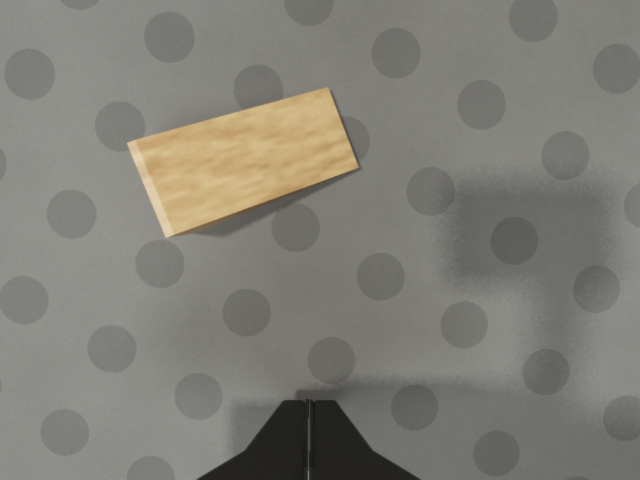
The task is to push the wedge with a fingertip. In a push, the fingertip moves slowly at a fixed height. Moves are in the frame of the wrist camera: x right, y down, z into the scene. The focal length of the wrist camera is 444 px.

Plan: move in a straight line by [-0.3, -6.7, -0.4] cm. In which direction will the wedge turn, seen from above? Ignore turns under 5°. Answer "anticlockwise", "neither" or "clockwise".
anticlockwise

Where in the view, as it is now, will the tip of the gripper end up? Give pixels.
[295, 164]

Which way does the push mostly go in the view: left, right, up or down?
up

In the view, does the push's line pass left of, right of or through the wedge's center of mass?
Right of it
